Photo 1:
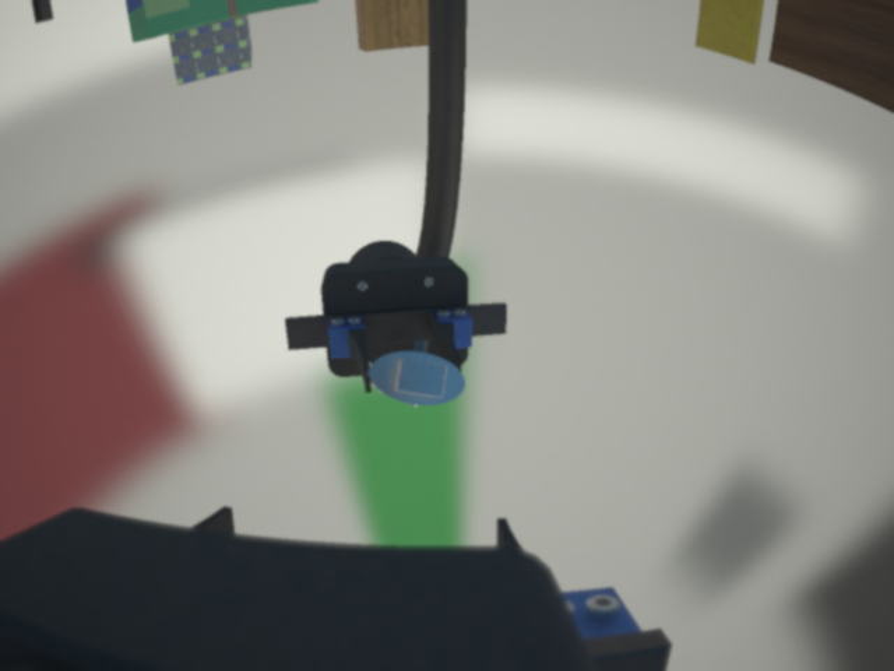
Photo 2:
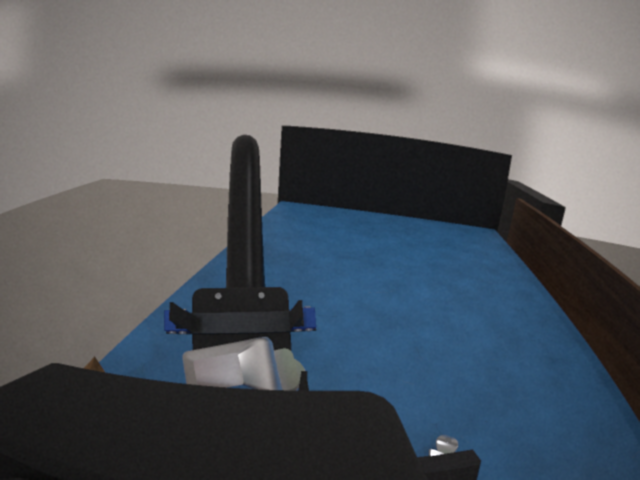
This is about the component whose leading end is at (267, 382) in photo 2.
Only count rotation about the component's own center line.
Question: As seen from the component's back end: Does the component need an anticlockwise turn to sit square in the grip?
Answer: No

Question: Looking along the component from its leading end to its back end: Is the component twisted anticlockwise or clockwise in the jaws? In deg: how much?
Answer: 14° clockwise

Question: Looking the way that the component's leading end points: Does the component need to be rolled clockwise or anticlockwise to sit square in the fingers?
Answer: Clockwise

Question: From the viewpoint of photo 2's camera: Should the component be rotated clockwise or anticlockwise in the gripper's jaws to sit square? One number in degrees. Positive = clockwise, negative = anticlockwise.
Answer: 14
